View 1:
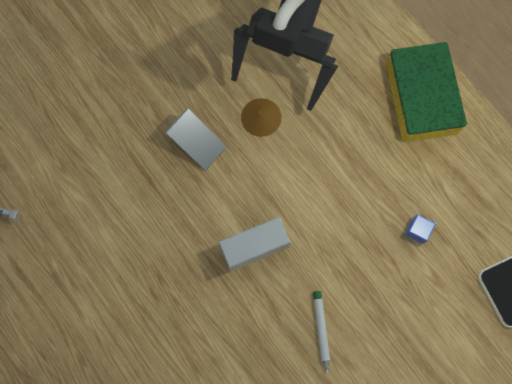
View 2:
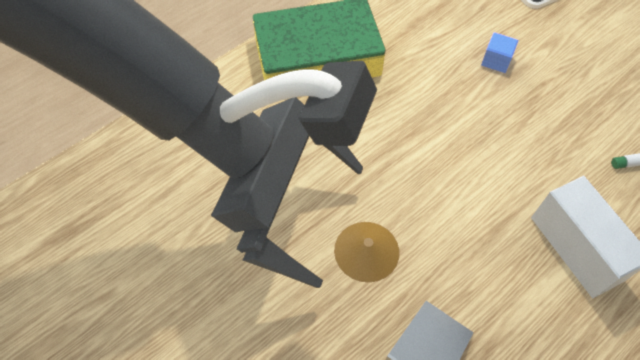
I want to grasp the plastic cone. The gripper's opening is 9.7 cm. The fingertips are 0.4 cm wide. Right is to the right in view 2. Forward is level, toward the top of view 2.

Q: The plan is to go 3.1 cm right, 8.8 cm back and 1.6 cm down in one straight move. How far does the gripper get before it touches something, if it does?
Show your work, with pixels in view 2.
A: Path of the gripper's tip: (341, 224) to (385, 343)
Height above the table: 2.7 cm to 1.0 cm
Nothing is in the way.
Answer: All the way
